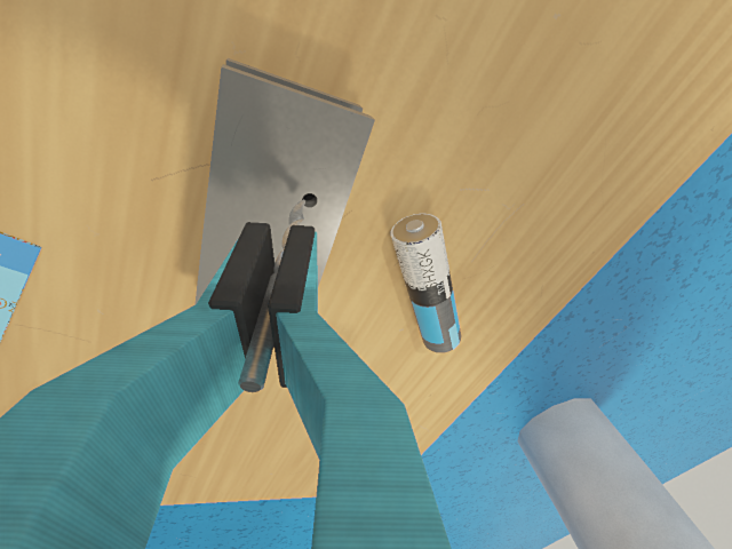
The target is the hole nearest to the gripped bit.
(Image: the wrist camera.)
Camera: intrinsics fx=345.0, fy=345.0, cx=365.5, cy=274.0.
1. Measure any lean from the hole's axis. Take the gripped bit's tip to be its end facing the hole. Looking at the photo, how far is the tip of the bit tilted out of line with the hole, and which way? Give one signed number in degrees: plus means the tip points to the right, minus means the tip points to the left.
13°

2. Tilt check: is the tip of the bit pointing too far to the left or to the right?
right

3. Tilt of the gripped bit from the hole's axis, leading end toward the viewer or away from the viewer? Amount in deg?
toward, 2°

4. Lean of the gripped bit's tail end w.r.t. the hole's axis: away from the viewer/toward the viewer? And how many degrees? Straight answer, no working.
away, 2°

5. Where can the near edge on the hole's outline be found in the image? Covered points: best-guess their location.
[308, 193]

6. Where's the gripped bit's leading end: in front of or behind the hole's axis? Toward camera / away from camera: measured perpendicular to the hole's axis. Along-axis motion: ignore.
in front

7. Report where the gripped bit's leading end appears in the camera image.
[300, 204]

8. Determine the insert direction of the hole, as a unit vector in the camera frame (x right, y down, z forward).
[-0.23, -0.59, 0.77]

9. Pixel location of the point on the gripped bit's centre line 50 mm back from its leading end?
[257, 361]

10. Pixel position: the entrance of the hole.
[309, 200]

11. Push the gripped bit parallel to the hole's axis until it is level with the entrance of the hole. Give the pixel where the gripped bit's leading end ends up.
[298, 197]

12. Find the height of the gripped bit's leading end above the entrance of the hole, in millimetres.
4.7 mm
